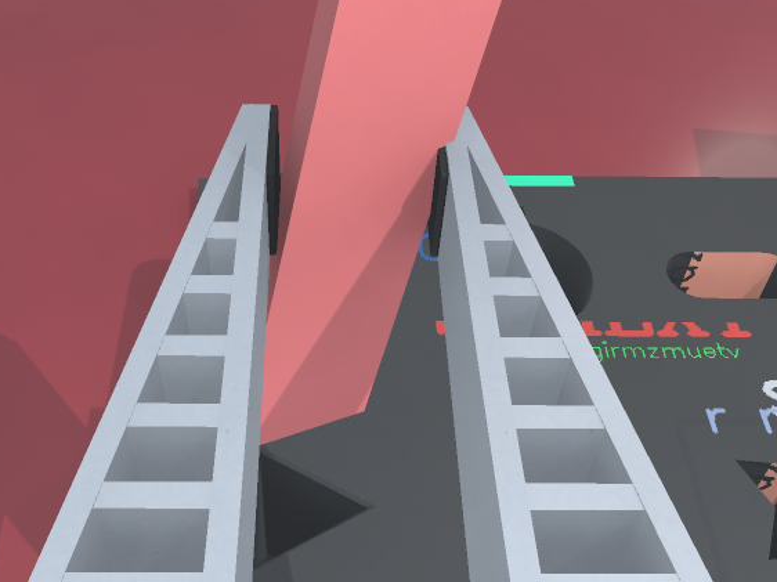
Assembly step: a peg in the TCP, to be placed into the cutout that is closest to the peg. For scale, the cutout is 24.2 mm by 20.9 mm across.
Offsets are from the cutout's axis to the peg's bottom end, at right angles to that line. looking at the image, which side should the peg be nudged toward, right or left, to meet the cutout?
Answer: right

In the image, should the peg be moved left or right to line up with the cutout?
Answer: Right

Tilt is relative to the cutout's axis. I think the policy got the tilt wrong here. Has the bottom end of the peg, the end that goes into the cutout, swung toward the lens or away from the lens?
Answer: toward

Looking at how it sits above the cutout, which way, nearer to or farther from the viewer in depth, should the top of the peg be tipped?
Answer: Toward the viewer

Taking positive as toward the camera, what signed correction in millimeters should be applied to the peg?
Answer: +1.8 mm

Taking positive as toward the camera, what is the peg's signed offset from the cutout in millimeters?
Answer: -1.8 mm

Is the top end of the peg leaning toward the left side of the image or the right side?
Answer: Right side

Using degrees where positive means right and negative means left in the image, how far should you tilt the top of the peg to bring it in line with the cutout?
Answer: -11.2°
